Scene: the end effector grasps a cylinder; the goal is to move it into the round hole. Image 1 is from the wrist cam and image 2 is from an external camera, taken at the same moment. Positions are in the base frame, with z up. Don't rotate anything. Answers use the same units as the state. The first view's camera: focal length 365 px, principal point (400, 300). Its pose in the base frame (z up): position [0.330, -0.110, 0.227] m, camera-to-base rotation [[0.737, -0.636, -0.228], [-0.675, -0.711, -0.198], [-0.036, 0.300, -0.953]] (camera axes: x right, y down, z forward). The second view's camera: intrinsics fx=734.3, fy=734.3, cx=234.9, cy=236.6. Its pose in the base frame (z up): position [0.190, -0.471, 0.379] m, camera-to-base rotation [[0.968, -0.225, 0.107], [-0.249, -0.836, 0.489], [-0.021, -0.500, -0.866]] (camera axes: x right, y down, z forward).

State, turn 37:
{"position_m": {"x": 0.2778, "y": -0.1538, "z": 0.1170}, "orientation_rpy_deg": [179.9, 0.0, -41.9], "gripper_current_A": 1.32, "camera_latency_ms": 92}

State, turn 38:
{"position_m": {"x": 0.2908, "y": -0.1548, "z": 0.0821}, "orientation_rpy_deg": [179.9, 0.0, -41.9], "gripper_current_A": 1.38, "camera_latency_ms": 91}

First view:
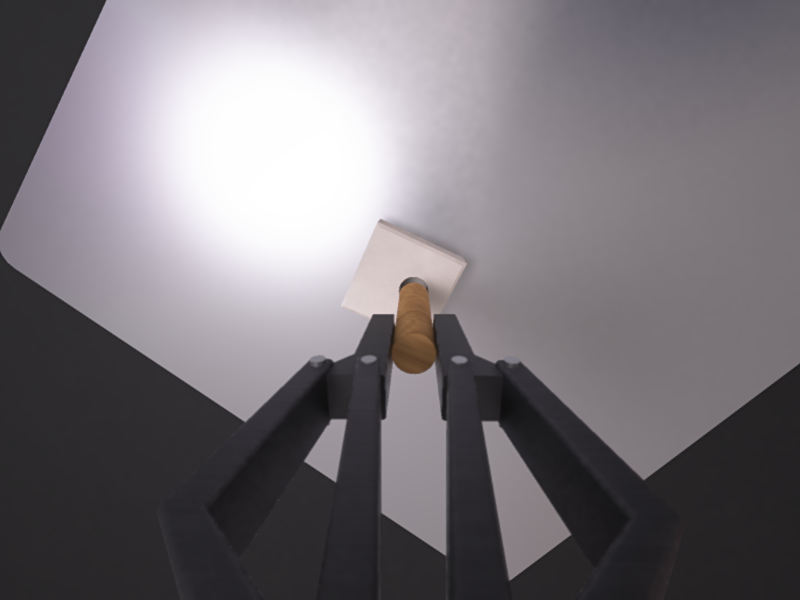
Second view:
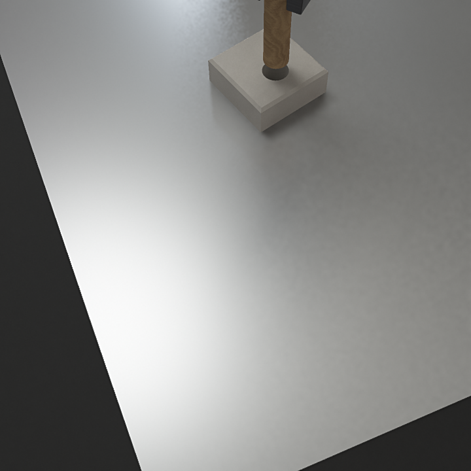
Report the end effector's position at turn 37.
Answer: {"x": 0.2778, "y": -0.1538, "z": 0.1170}
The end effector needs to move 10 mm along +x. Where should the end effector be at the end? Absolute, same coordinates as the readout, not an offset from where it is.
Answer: {"x": 0.3008, "y": -0.1548, "z": 0.0821}
